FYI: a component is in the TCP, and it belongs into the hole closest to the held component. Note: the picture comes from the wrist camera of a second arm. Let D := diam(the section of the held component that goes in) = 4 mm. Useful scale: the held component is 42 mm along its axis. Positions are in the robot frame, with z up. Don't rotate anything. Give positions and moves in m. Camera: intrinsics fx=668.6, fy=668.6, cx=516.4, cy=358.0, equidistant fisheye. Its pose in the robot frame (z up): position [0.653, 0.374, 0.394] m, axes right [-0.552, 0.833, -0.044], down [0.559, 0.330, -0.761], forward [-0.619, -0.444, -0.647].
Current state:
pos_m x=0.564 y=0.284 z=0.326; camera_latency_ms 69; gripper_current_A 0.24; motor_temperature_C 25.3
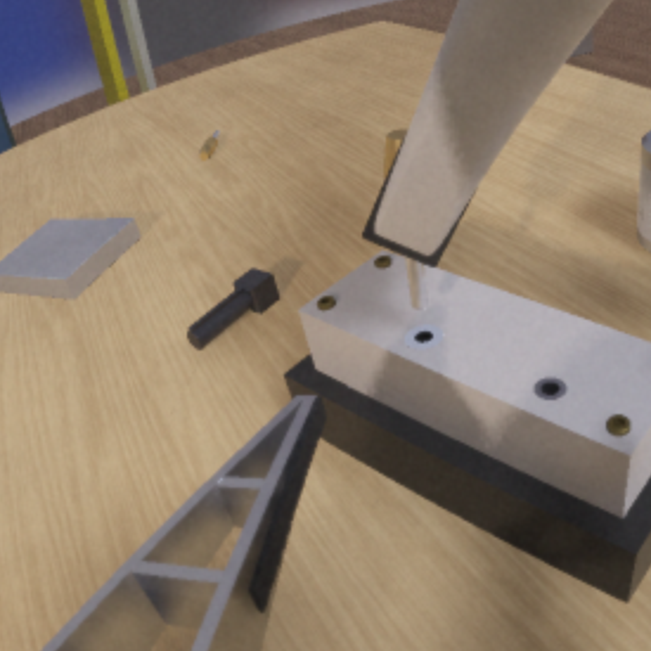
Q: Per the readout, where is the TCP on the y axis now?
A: 0.284 m
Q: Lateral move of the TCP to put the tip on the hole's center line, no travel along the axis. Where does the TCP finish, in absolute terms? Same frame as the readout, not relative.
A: x=0.565 y=0.285 z=0.326
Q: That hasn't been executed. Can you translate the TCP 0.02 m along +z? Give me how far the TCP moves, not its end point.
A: x=0.000 y=0.000 z=0.020
